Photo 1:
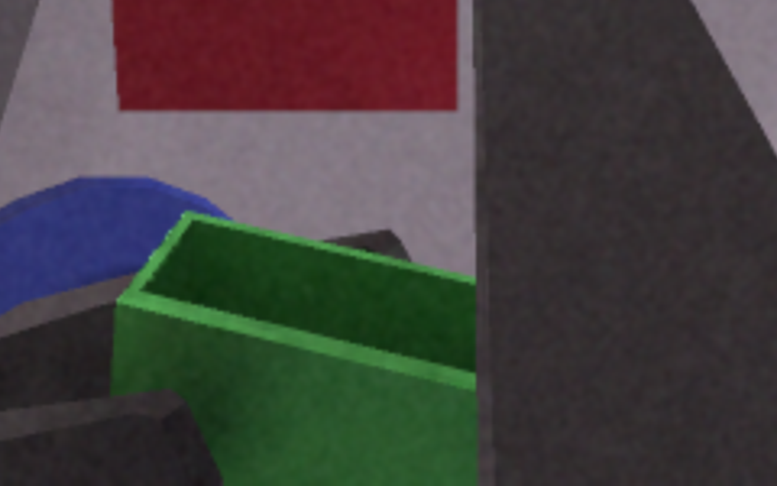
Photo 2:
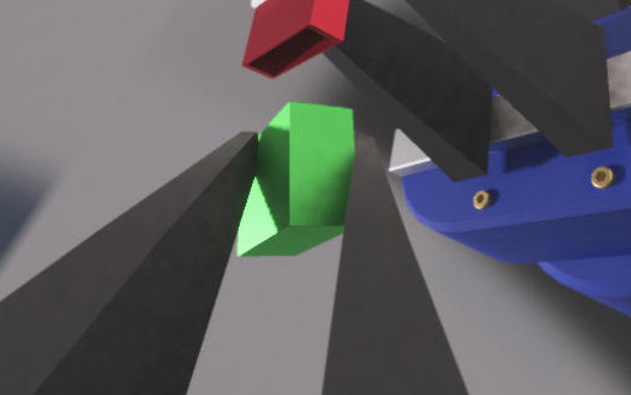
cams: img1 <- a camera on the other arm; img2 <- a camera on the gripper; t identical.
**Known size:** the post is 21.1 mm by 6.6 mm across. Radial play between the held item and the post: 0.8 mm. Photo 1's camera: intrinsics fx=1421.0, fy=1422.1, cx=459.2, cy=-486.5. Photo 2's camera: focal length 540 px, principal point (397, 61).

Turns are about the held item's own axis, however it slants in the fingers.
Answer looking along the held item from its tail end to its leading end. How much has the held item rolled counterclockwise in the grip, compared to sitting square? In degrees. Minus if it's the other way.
-27
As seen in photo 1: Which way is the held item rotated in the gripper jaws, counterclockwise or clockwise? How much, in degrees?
27° counterclockwise
